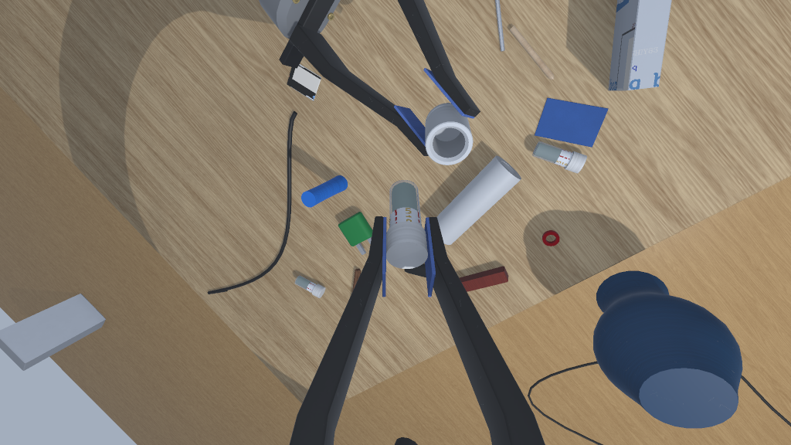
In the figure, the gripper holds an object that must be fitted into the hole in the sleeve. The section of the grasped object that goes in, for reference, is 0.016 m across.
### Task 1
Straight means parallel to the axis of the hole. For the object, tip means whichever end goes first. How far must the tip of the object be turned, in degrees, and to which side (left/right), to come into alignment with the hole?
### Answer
4 degrees, right
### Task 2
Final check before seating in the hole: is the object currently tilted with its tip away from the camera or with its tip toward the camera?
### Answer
It is tilted with its tip 5° toward the camera.
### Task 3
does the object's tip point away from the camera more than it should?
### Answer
no
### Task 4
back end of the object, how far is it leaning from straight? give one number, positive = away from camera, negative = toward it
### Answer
+5°
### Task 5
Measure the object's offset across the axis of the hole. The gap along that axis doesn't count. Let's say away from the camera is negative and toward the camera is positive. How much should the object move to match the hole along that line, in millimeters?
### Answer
+24.7 mm
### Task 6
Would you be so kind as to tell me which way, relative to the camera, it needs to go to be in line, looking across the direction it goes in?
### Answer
Toward the camera
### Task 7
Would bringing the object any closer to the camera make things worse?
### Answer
No
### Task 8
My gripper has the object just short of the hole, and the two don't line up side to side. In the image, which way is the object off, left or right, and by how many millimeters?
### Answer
Left, 24.2 mm
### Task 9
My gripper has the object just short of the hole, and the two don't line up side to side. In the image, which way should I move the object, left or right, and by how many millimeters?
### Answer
Right, 24.2 mm
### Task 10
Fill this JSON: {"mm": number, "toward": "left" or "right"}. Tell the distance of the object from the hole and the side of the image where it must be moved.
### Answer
{"mm": 24.2, "toward": "right"}
